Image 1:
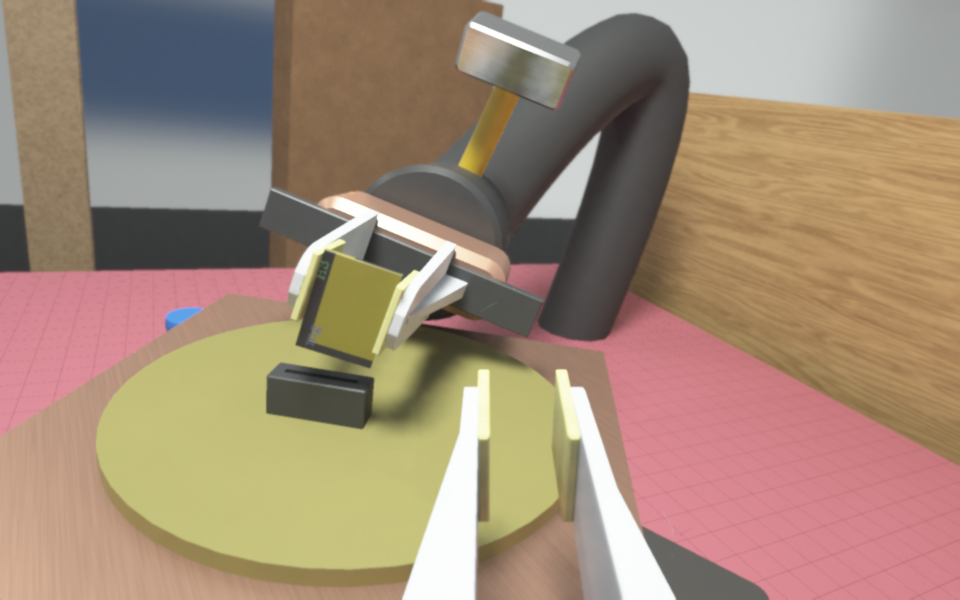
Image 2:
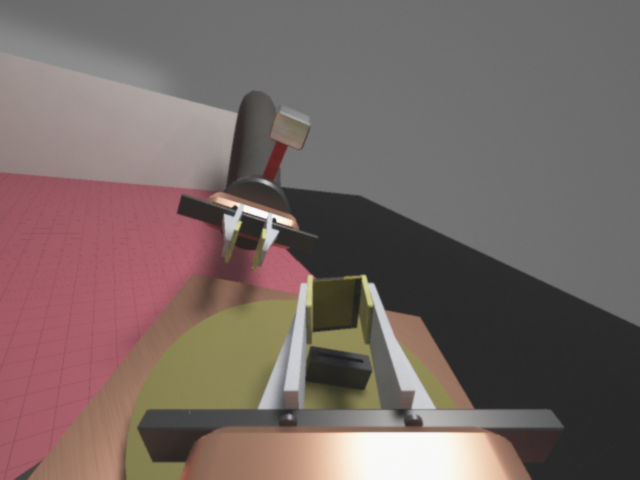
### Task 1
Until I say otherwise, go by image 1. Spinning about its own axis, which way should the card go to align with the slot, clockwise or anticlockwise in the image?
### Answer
It should go clockwise.
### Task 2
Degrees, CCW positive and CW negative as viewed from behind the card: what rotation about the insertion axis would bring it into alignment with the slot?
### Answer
-8°
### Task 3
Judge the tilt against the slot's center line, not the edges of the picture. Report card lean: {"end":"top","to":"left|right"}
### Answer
{"end":"top","to":"right"}
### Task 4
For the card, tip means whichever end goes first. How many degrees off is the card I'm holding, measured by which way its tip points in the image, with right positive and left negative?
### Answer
-13°
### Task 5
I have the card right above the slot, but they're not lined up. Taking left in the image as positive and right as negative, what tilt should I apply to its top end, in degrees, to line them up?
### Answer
13°
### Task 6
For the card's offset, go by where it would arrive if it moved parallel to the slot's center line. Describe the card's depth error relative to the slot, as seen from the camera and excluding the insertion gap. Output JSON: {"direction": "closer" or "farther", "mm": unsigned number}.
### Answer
{"direction": "closer", "mm": 8.7}
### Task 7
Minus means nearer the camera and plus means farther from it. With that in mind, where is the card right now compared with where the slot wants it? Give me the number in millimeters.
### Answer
-8.7 mm
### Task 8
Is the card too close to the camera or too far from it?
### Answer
Too close
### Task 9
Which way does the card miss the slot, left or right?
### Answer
right
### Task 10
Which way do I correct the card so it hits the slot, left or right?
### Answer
left
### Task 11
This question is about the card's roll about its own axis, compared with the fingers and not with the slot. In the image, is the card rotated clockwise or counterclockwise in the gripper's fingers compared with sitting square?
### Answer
counterclockwise
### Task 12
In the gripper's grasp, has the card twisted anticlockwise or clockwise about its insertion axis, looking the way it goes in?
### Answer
Anticlockwise
